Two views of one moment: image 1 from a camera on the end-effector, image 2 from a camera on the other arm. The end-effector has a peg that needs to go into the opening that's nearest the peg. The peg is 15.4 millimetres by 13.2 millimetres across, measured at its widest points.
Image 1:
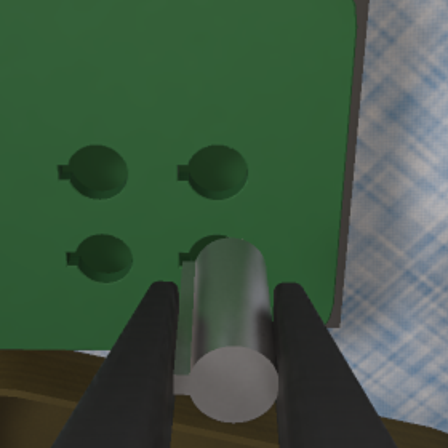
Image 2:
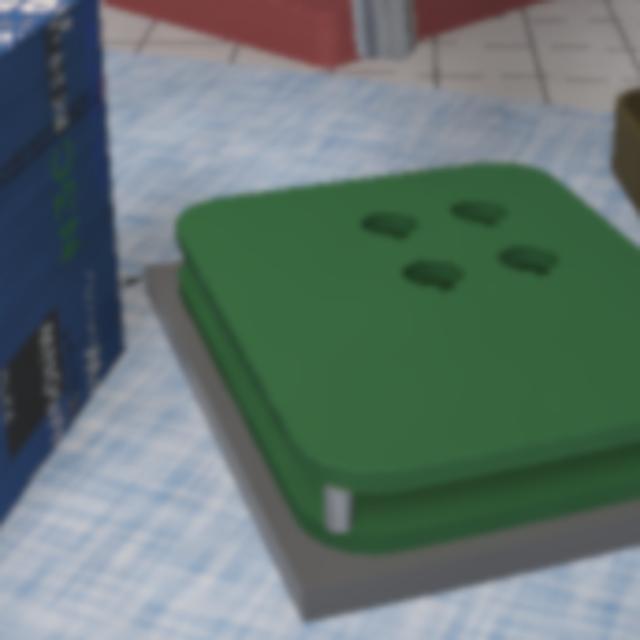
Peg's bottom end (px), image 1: (230, 270)
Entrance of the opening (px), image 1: (217, 173)
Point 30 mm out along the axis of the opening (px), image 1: (216, 240)
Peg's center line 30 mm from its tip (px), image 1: (232, 356)
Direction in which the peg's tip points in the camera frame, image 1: [0.04, -0.42, 0.90]
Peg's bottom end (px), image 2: (387, 49)
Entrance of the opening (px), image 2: (390, 222)
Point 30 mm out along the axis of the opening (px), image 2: (391, 101)
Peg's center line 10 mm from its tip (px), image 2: (383, 6)
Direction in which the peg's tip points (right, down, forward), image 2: [0.11, 0.87, 0.49]
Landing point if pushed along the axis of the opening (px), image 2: (385, 218)
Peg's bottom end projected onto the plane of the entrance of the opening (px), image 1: (229, 172)
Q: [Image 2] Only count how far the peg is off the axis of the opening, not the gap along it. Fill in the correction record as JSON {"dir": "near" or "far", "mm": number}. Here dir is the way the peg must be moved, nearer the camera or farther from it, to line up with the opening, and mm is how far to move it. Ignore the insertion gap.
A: {"dir": "near", "mm": 2.4}
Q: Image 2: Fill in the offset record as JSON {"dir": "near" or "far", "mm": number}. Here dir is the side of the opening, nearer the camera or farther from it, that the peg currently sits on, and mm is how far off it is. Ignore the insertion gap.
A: {"dir": "far", "mm": 2.4}
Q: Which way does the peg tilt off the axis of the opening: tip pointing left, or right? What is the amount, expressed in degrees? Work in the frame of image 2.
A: Right, 6 deg
